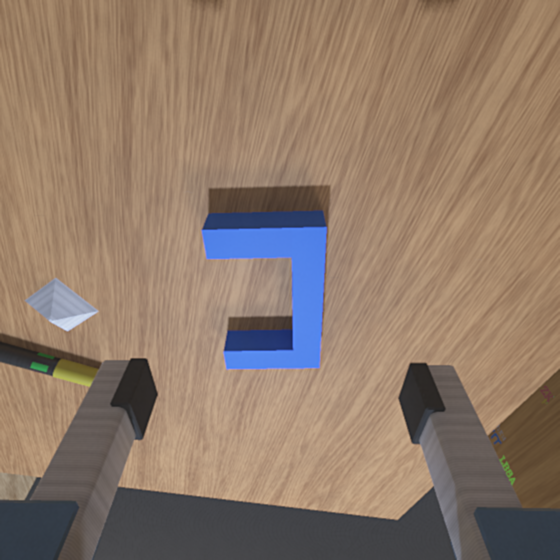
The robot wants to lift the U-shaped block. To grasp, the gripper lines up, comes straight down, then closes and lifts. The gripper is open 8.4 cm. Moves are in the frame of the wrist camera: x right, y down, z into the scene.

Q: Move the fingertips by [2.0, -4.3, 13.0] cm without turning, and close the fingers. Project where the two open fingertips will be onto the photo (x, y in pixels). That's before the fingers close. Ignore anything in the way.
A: [248, 265] and [368, 267]

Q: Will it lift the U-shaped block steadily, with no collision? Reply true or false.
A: true
